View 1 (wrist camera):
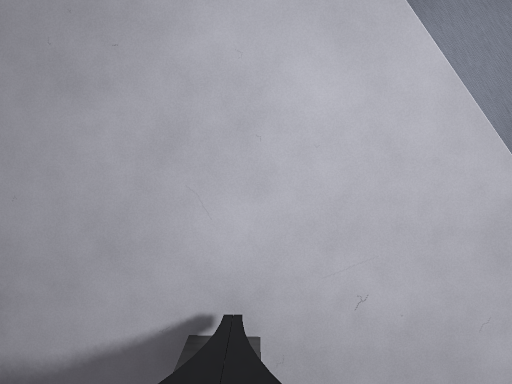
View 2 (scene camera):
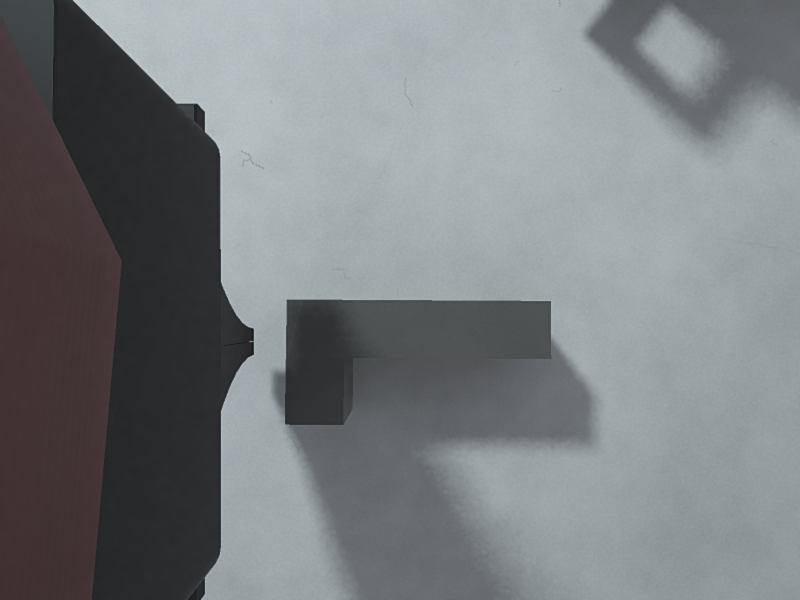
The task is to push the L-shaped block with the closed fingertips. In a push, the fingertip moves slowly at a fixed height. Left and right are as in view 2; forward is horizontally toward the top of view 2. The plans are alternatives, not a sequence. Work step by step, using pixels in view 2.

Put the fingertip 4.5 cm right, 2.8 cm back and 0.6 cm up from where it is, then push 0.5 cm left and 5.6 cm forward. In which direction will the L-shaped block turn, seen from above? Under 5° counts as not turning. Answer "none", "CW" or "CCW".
Center of mass: (398, 340)
Path: (382, 432) to (365, 254)
Looking along the push, its line passes 0.8 cm left of the center of mass.
Pushing on the left turns it clockwise.
Answer: CW

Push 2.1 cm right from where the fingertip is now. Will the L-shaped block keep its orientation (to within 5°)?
Center of mass: (398, 340)
Path: (245, 341) to (309, 340)
The line of the push goes through the center of mass.
That leaves almost no lever to turn it.
Answer: Yes

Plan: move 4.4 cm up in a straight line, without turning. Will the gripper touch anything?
Path of the gripper's tip: (245, 341) to (198, 346)
Height above the table: 1.5 cm to 5.8 cm
Nothing is in the way.
Answer: No.

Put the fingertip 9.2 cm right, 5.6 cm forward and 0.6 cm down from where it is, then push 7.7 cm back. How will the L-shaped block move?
Center of mass: (398, 340)
Path: (522, 175) to (523, 404)
Looking along the push, its line passes 4.2 cm left of the center of mass.
Pushing on the left turns it clockwise.
Answer: It slides, and turns clockwise by about 35° (seen from above).

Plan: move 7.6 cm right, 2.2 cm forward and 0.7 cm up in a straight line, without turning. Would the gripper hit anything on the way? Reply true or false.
Path of the gripper's tip: (245, 341) to (481, 270)
Height above the table: 1.5 cm to 2.1 cm
After 1.5 cm, a finger hits the L-shaped block at (288, 350).
Answer: true
